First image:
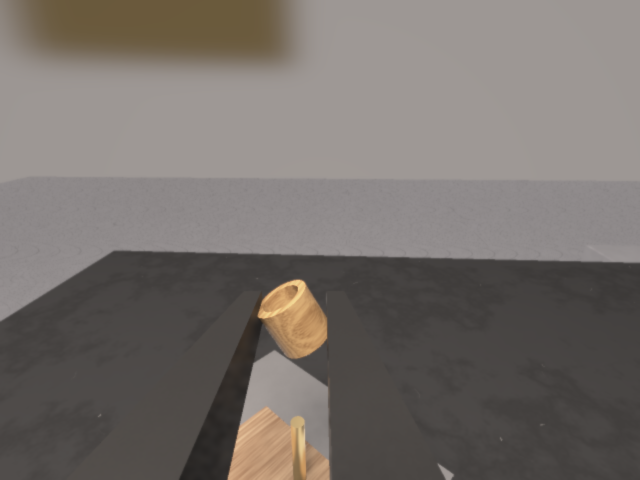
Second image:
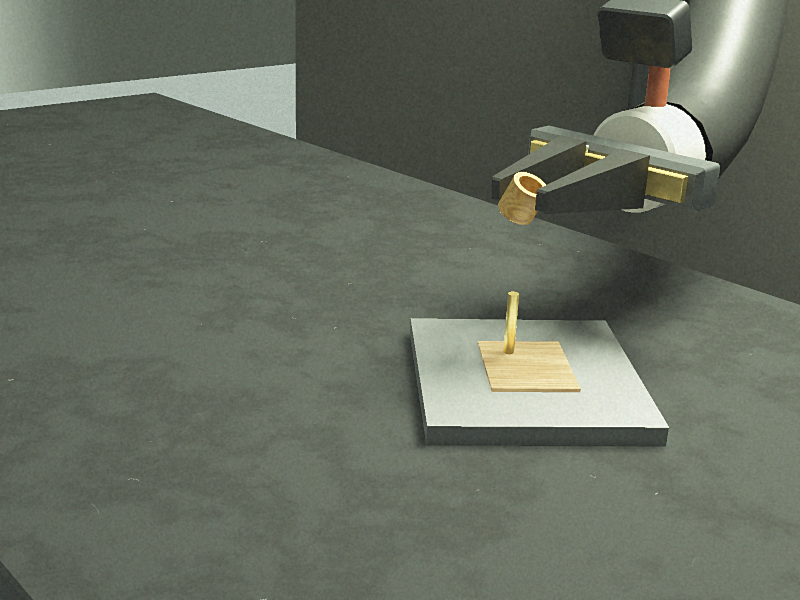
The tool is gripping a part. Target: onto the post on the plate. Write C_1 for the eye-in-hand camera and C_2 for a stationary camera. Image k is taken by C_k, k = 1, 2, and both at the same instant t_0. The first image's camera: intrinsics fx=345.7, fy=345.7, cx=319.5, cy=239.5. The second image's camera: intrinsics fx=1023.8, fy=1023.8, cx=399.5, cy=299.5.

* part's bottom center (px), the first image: [307, 337]
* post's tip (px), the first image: [297, 422]
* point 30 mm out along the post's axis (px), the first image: [295, 371]
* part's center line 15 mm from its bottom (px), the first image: [288, 310]
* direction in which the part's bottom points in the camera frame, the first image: [0.48, 0.82, 0.32]
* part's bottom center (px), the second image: [515, 212]
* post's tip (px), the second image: [513, 293]
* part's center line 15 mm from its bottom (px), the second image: [526, 193]
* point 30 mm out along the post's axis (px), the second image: [517, 247]
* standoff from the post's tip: 49.9 mm
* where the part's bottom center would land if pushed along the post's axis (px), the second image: [508, 290]
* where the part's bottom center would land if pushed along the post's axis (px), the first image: [309, 426]
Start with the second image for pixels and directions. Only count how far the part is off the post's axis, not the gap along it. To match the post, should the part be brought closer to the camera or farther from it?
Closer
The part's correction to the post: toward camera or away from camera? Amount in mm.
Toward camera, 5.3 mm.
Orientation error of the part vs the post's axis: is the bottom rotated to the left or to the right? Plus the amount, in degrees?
22° left
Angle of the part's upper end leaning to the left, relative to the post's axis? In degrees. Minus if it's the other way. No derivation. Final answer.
-22
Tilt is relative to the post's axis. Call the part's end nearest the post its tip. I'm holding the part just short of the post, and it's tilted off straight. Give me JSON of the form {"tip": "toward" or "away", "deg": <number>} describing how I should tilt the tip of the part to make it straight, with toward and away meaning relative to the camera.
{"tip": "toward", "deg": 17}
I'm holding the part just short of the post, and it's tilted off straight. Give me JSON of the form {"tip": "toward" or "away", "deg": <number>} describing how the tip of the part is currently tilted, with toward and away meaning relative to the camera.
{"tip": "away", "deg": 17}
